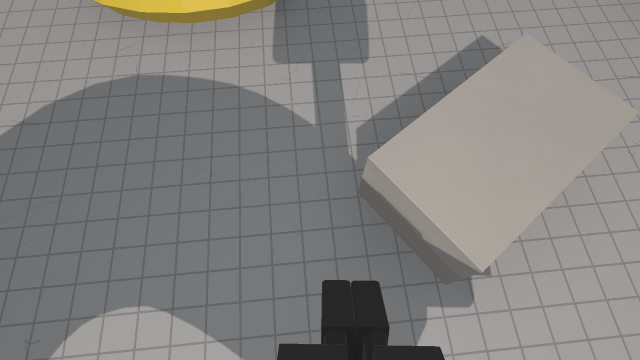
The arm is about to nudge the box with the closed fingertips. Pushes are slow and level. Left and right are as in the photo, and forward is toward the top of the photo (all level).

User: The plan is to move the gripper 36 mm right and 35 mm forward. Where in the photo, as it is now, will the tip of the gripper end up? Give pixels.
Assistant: (445, 203)

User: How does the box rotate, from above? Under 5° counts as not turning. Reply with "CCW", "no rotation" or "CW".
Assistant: no rotation

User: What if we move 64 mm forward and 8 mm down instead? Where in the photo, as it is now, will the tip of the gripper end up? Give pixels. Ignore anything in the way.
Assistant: (342, 145)

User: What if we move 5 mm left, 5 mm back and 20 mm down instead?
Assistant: (331, 322)

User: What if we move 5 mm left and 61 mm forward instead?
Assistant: (330, 140)

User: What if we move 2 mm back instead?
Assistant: (349, 311)
